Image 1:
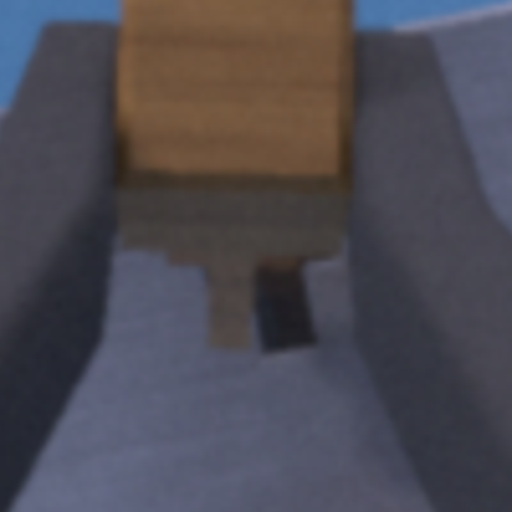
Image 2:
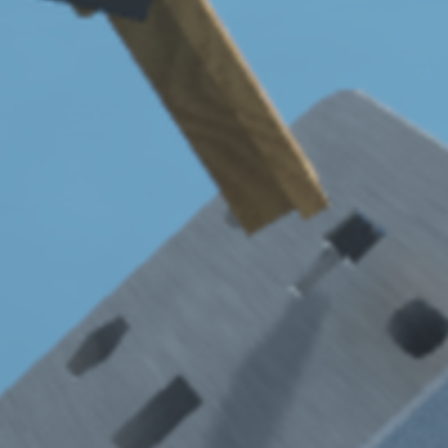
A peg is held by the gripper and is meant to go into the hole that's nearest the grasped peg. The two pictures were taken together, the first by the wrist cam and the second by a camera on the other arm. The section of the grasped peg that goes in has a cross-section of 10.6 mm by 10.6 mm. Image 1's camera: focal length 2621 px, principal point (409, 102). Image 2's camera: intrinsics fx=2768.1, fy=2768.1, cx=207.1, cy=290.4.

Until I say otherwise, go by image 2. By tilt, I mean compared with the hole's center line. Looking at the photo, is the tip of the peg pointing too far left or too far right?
It's pointing too far left.

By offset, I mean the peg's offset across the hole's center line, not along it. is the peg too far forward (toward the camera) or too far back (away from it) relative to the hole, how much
too far back, 3.2 mm

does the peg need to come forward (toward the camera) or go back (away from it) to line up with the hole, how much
forward, 3.2 mm

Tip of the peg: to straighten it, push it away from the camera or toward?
Toward

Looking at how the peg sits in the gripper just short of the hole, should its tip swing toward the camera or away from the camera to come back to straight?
Its tip should swing 8° toward the camera.

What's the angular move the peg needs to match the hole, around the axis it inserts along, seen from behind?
12 degrees counterclockwise
